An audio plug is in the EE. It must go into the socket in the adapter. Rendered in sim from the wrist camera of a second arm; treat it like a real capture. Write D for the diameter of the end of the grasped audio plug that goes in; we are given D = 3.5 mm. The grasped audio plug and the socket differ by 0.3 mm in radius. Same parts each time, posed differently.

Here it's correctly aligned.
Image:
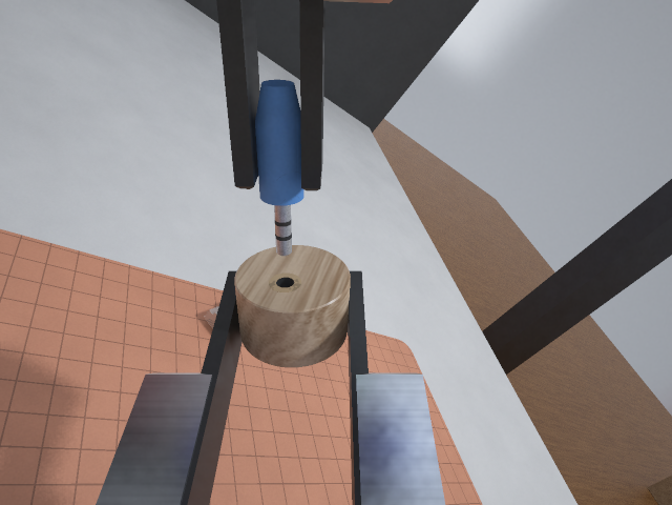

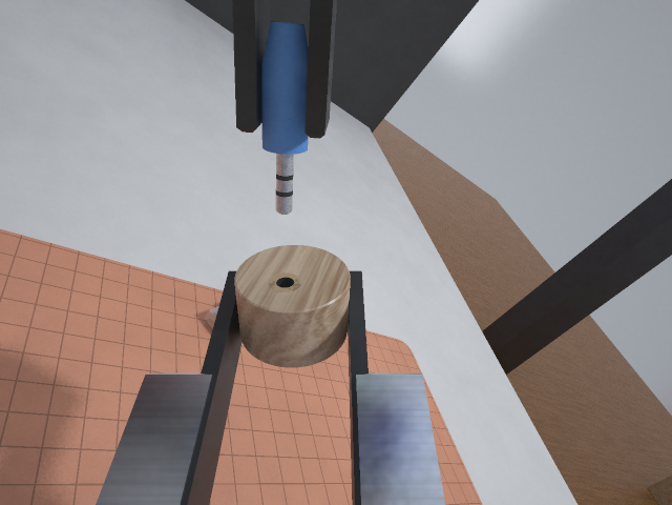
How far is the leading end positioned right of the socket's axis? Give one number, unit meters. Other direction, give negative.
0.0003
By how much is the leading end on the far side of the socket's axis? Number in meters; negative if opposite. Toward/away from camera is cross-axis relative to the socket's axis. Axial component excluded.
0.0015

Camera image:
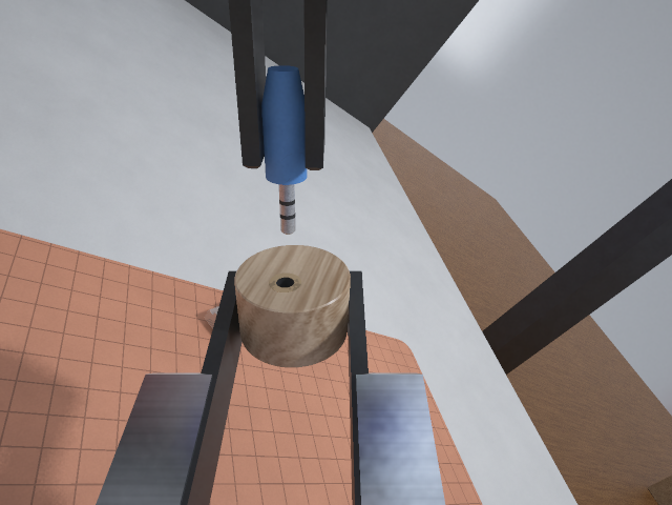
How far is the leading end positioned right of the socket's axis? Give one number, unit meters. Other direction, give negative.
0.0011
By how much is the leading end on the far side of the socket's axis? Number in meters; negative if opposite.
0.0074

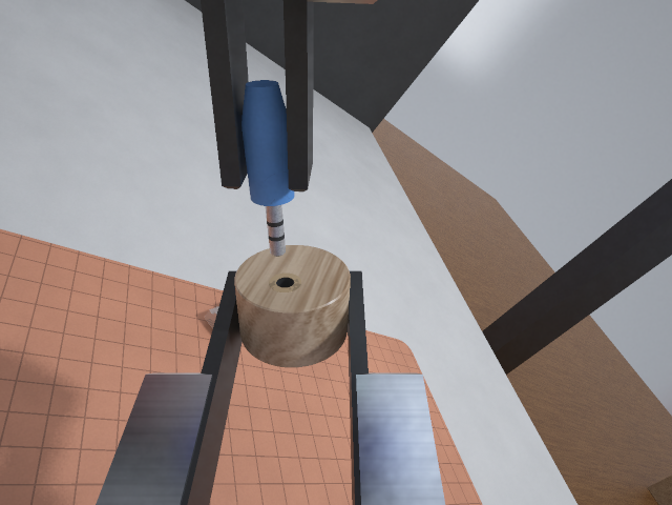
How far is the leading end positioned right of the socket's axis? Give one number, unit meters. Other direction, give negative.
-0.0014

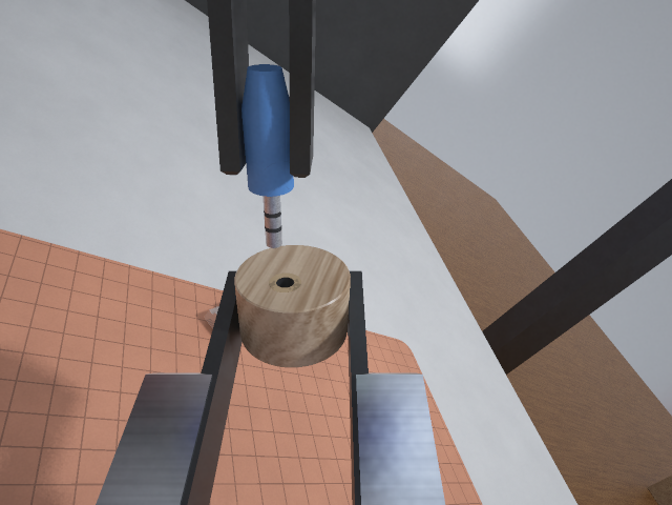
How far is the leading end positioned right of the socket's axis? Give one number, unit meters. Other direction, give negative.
-0.0021
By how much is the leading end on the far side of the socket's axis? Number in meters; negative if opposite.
-0.0014

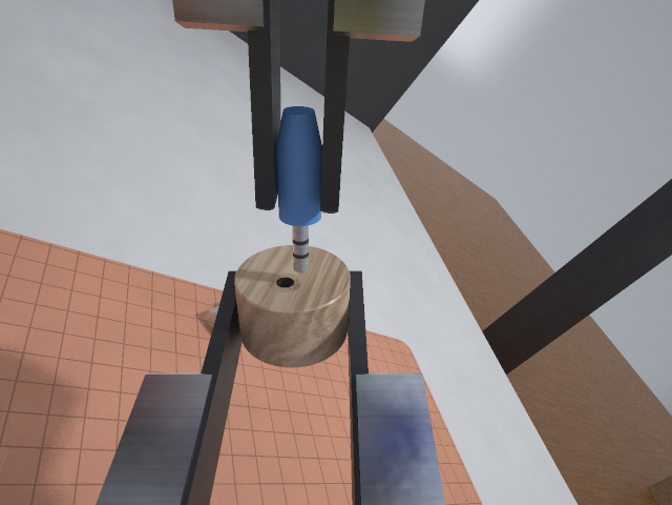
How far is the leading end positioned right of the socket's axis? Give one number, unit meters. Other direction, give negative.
0.0037
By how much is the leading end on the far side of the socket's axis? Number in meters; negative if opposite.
0.0002

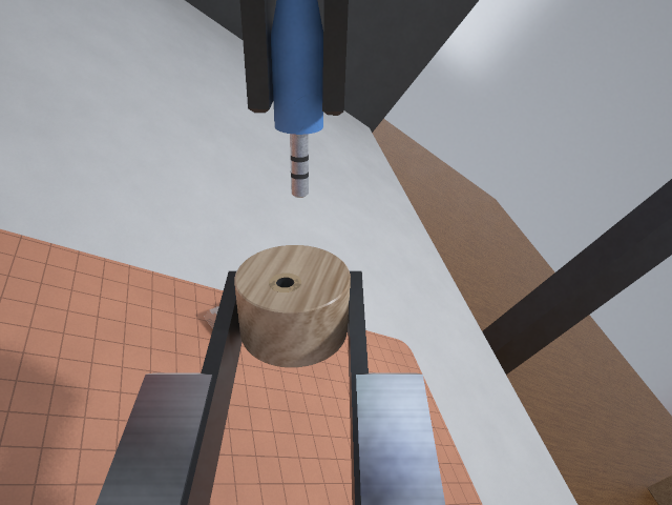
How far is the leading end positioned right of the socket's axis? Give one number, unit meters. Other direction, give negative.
0.0036
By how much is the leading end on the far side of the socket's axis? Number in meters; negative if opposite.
-0.0015

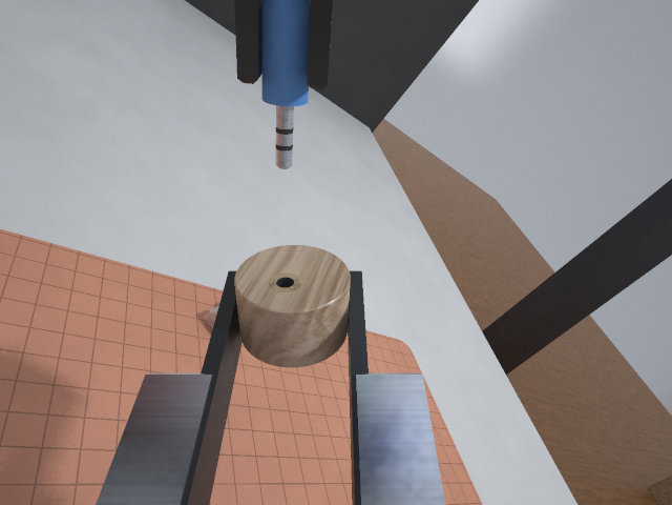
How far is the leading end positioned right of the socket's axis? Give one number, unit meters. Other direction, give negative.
0.0006
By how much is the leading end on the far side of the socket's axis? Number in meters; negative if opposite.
0.0068
